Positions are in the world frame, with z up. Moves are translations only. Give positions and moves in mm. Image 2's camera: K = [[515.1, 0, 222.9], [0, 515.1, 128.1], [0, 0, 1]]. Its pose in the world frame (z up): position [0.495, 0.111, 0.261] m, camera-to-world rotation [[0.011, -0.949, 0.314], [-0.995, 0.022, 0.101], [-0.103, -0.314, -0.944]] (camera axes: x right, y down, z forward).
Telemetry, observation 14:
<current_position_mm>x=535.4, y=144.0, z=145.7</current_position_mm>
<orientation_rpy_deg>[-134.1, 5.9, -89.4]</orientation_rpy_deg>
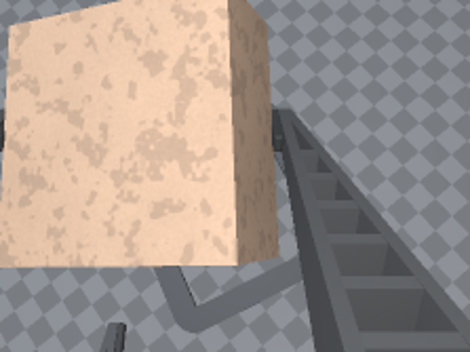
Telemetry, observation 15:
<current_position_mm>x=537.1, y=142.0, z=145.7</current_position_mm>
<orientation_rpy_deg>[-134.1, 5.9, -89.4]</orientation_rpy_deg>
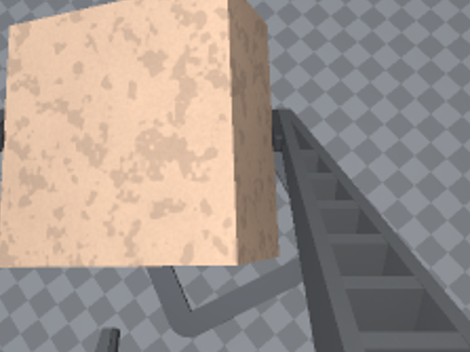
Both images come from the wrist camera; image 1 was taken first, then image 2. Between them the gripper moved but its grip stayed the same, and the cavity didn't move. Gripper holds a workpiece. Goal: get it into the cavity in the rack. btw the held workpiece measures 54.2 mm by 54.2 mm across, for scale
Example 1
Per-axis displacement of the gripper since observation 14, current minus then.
x=1.7, y=-2.0, z=0.0
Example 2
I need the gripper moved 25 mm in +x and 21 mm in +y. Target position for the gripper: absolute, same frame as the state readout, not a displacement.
x=562.1, y=163.0, z=145.7
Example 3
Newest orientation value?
[-134.1, 5.9, -89.4]
